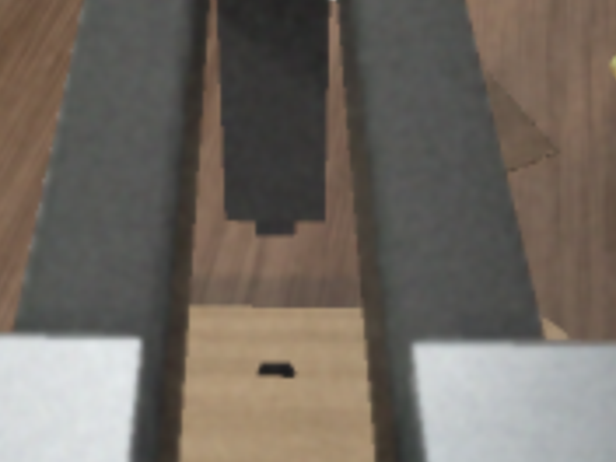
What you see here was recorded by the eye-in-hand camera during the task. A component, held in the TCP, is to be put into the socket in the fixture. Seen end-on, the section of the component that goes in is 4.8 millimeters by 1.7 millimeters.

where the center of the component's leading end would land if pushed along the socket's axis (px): (276, 369)
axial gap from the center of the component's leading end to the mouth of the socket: 27 mm
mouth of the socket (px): (276, 369)
